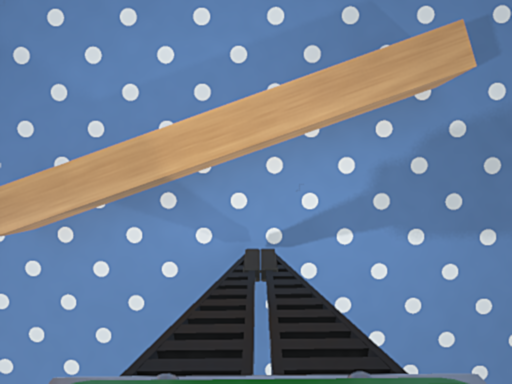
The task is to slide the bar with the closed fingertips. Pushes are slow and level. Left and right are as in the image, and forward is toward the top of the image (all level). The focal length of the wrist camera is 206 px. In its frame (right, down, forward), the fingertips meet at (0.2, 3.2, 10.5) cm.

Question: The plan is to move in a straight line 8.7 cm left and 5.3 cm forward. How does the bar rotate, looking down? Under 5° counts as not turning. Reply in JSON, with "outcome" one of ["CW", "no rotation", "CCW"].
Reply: {"outcome": "CW"}

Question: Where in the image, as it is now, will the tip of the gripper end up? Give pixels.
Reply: (86, 149)

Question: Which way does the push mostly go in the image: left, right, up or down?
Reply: left

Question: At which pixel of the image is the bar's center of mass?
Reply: (218, 138)

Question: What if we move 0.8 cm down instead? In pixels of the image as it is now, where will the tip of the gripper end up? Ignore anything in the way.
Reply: (260, 249)

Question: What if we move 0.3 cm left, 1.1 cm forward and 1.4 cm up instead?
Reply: (252, 239)
